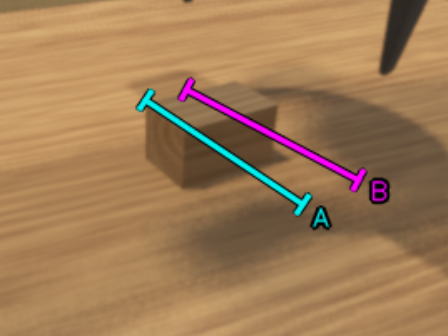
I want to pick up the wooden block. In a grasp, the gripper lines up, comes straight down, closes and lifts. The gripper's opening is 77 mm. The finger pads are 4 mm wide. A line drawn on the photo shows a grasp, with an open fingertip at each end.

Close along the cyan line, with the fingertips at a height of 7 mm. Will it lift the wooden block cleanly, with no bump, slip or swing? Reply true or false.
true
